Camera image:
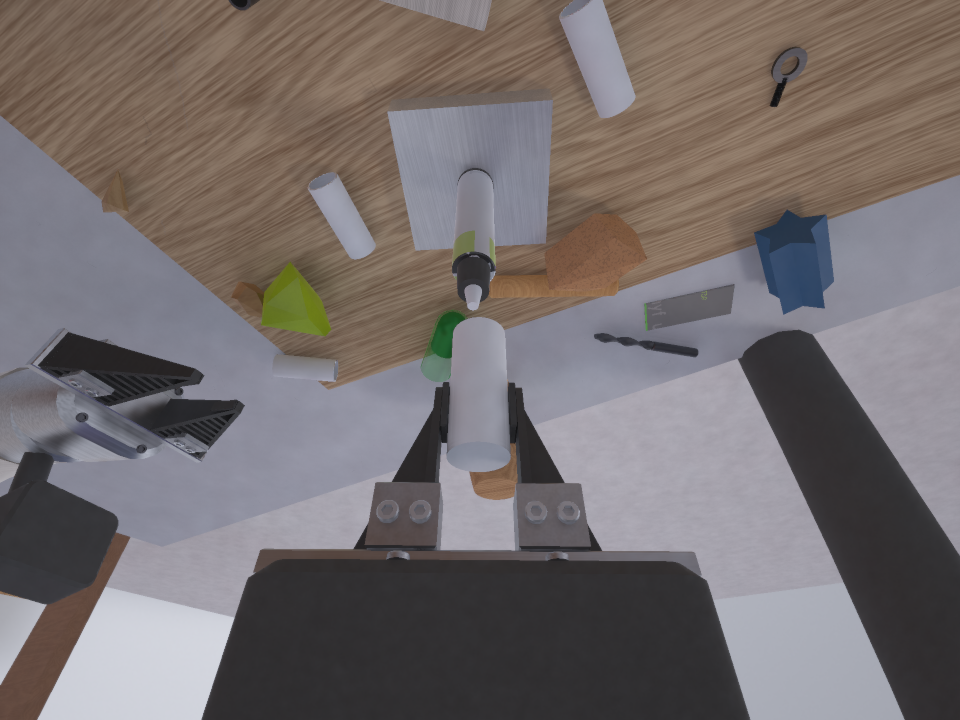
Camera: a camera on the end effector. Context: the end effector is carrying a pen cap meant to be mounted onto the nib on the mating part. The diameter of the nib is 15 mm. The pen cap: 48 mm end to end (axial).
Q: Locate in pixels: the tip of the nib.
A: [472, 306]

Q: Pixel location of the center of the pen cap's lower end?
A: [479, 335]

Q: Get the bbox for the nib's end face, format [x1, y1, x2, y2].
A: [467, 302, 478, 310]

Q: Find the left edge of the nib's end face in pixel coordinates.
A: [467, 306]

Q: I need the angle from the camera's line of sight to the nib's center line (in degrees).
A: 42 degrees

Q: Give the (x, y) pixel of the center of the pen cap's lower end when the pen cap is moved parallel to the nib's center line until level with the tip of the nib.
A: [479, 290]

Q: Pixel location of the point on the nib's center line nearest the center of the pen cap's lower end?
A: [472, 350]

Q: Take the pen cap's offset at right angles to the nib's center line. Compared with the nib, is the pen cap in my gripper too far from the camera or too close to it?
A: It's too close to the camera.

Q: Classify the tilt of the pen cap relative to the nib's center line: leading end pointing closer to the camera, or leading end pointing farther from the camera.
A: Closer

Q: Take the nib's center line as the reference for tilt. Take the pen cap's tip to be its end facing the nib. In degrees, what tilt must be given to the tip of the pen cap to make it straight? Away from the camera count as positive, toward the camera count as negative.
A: +2°
